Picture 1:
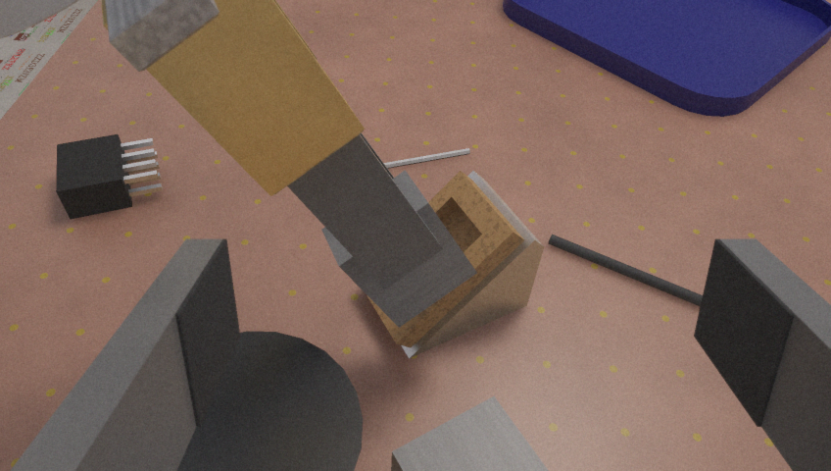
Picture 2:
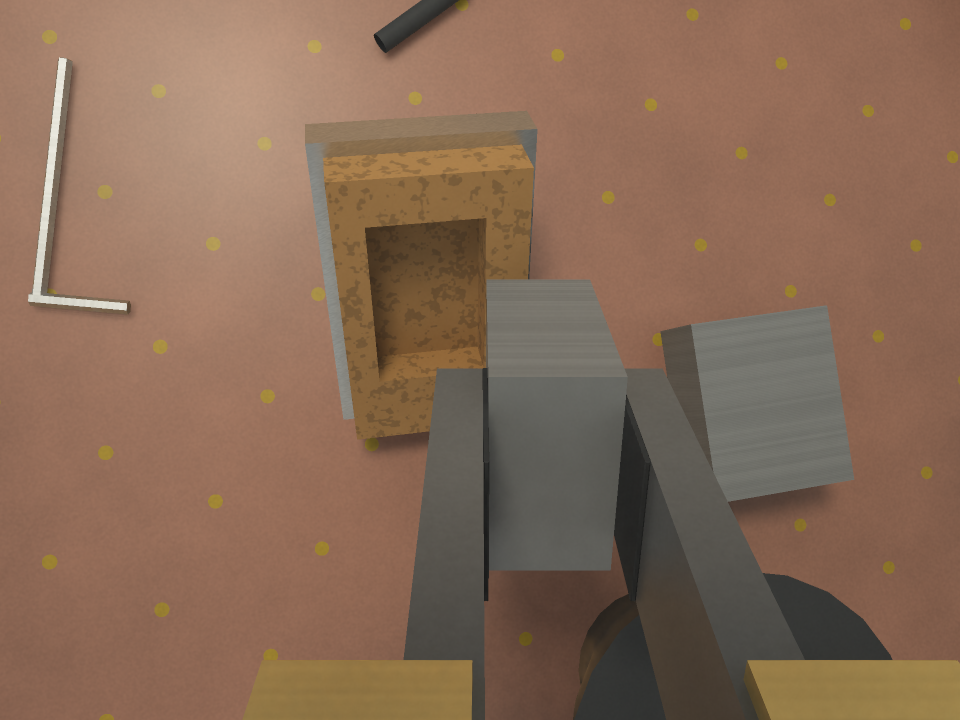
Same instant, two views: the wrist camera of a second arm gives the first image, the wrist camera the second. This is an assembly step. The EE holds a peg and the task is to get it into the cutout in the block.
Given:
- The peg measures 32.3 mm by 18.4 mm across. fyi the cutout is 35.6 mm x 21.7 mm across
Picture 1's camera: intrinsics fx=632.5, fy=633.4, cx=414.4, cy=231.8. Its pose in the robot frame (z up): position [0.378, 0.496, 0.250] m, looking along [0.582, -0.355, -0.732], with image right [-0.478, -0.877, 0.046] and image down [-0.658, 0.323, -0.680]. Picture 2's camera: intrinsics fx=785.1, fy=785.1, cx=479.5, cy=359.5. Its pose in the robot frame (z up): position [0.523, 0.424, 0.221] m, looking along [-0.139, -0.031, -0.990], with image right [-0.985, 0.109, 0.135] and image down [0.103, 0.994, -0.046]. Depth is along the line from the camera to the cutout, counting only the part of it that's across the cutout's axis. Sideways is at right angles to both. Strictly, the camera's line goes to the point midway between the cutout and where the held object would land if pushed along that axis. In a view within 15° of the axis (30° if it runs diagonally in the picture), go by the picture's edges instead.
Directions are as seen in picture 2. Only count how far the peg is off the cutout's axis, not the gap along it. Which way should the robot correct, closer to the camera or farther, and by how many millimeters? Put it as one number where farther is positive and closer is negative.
-9.6 mm

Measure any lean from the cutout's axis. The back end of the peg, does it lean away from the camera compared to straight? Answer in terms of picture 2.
No

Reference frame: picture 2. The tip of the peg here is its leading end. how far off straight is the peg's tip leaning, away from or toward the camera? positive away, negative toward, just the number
+15.9°
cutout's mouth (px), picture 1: (433, 247)
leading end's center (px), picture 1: (427, 282)
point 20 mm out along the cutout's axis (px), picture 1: (403, 231)
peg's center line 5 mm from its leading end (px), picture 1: (421, 275)
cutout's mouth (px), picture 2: (429, 305)
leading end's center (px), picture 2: (535, 361)
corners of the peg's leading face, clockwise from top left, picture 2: (486, 279), (590, 279), (580, 436), (485, 436)
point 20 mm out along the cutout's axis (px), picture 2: (443, 370)
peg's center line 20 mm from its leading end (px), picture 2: (543, 413)
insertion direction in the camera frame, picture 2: [-0.17, -0.62, 0.77]
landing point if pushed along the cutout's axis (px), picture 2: (520, 319)
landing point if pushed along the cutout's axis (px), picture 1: (446, 291)
